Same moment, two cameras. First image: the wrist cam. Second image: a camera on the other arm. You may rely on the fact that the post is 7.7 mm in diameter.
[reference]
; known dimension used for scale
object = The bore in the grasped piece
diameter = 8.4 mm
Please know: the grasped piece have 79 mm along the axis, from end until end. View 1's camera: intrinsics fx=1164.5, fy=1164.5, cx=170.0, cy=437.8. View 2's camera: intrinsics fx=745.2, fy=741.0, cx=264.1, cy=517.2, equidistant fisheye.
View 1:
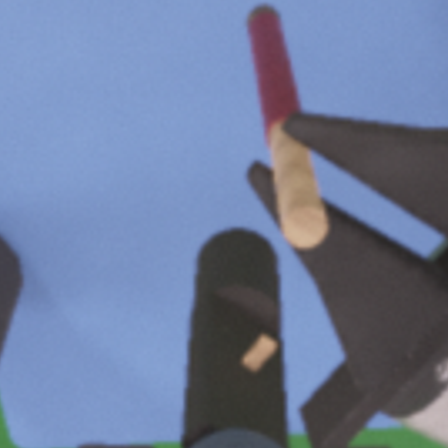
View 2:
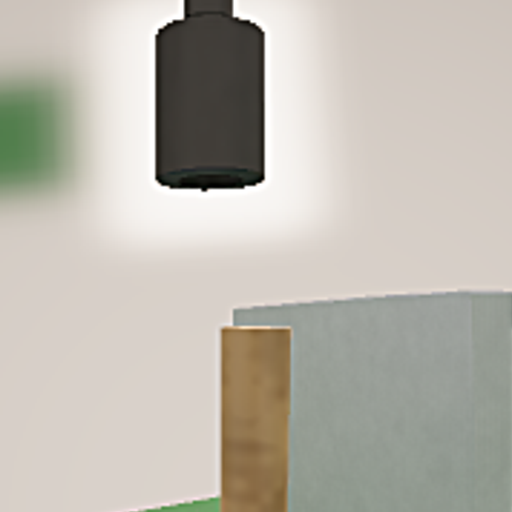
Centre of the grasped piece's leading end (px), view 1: x=237, y=265
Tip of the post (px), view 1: x=304, y=227
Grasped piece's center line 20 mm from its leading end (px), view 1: x=237, y=327
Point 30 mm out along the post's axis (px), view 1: x=321, y=311
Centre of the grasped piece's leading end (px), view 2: x=210, y=181
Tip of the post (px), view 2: x=255, y=327
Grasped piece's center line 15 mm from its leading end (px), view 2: x=210, y=69
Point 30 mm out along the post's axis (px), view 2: x=259, y=62
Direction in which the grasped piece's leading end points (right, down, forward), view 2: [0.01, 0.97, 0.25]
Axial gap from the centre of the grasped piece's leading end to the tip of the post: 18 mm
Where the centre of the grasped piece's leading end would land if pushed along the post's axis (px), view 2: x=209, y=324
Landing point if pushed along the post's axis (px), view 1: x=233, y=217

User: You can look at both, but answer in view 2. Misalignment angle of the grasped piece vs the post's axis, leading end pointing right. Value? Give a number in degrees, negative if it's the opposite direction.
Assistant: 1

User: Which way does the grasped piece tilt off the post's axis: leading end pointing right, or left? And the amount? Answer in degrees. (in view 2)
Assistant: 1° right

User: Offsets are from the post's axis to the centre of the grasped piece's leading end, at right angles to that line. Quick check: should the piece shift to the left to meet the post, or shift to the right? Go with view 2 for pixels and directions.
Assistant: It should shift to the right.

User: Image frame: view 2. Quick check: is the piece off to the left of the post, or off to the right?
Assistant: It's off to the left.

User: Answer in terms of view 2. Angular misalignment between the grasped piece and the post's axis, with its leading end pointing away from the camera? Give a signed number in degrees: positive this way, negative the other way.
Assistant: -2

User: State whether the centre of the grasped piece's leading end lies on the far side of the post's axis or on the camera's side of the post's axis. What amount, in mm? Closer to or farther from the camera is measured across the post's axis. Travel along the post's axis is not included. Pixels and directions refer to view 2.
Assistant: 12 mm to the far side

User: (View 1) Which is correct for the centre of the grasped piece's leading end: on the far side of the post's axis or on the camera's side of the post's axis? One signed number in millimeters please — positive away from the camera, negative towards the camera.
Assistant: -4

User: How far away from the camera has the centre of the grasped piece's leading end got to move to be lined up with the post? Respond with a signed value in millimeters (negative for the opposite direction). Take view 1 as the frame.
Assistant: 4

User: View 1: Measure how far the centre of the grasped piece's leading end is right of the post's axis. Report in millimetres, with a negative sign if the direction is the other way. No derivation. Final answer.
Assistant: -12

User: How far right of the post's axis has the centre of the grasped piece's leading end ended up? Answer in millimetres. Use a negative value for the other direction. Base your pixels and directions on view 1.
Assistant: -12
